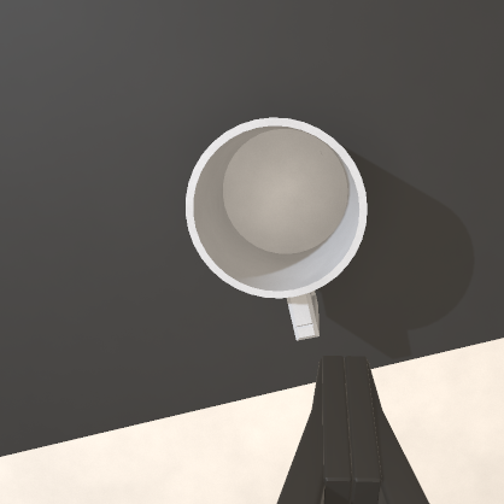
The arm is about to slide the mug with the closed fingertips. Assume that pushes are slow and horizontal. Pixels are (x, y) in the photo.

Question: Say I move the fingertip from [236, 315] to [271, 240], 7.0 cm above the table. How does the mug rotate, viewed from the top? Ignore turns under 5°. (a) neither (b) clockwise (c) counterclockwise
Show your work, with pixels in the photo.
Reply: In the photo, it goes mostly up.
The center of mass is at [284, 209]. Projected to the push's height, it's at [280, 219].
The push's line passes through the center of mass.
Pushing up, through the center of mass, slides it with almost no turn.
Answer: a
